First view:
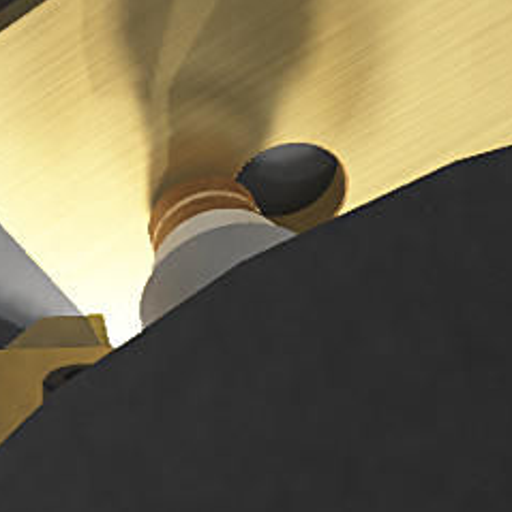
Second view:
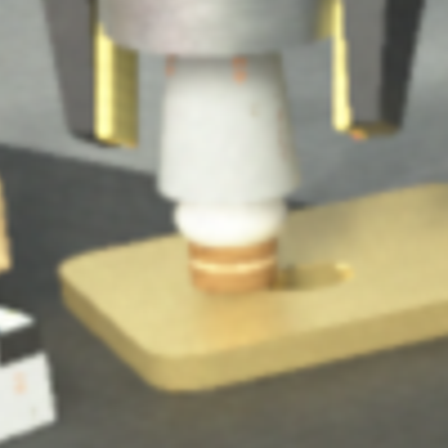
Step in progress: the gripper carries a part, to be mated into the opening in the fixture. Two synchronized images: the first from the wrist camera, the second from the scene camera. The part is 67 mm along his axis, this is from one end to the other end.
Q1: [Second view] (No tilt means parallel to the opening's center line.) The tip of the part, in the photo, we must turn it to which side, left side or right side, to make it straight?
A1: right
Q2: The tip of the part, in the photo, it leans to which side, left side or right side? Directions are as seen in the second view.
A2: left
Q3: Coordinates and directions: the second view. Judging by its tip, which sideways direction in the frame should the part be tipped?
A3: Right
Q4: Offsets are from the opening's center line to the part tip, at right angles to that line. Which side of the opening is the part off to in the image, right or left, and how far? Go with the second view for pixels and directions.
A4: Left, 11.4 mm
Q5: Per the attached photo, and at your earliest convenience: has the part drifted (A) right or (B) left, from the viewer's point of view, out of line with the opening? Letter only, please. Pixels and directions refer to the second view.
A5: B
